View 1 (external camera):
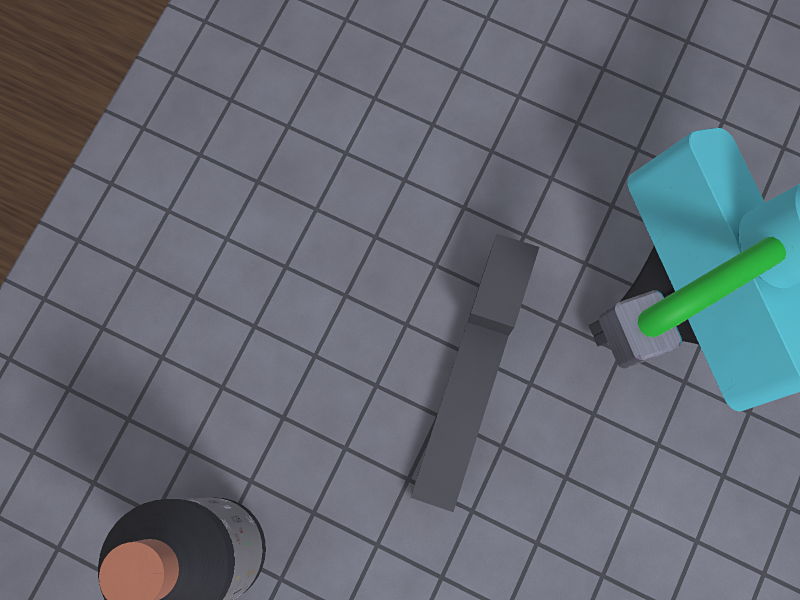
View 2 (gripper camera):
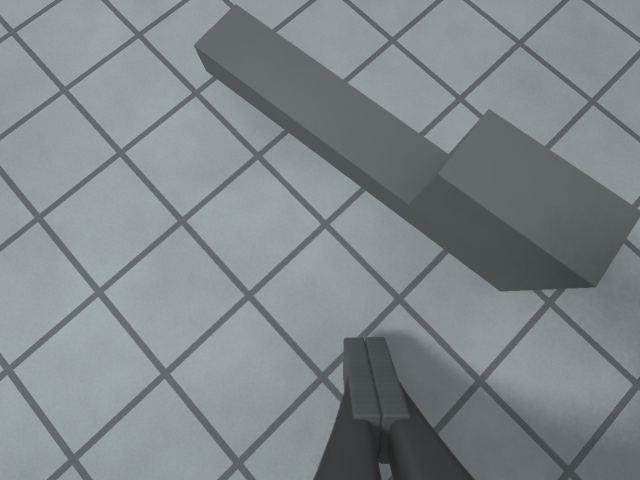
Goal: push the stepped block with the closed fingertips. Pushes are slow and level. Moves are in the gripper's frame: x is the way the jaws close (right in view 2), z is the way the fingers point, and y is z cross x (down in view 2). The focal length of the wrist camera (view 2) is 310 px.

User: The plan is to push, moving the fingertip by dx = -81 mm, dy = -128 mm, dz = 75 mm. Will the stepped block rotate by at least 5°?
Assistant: No
